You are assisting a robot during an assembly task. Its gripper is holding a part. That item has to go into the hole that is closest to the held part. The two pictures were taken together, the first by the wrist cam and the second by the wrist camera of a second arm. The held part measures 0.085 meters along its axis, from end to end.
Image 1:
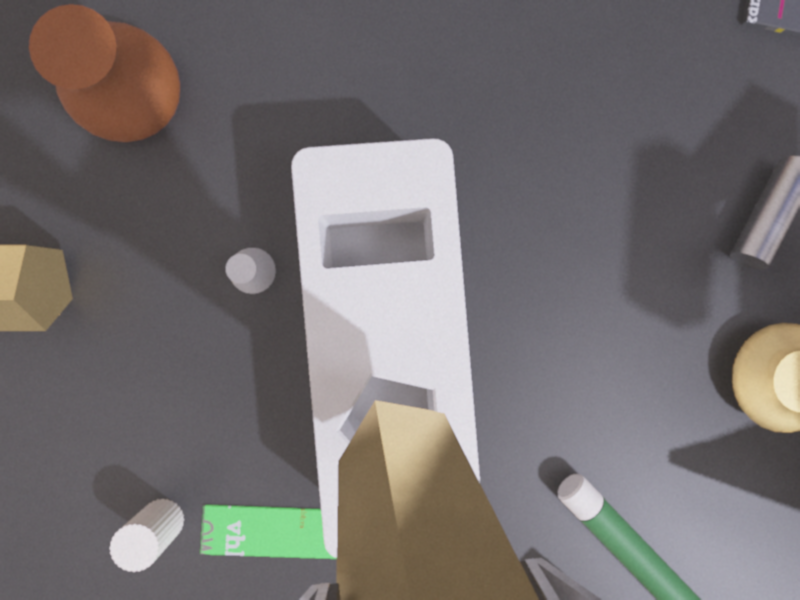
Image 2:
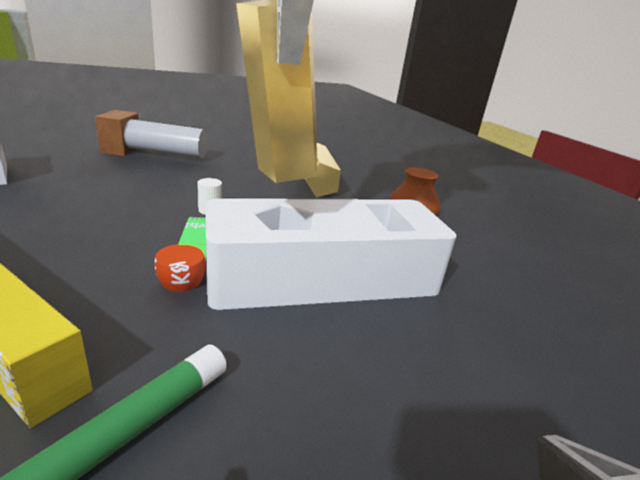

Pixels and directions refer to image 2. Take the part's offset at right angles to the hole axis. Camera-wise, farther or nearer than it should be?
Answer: Nearer
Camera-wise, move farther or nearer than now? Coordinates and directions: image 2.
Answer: Farther
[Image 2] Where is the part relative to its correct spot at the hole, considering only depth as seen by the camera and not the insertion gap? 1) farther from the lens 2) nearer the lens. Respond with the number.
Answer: 2
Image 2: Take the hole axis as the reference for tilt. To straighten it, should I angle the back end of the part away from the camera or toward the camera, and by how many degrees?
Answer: Away from the camera, 6 degrees
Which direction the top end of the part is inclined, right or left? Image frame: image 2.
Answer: It is inclined to the left.
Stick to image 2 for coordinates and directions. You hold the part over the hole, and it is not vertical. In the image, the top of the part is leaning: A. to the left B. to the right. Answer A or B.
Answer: A
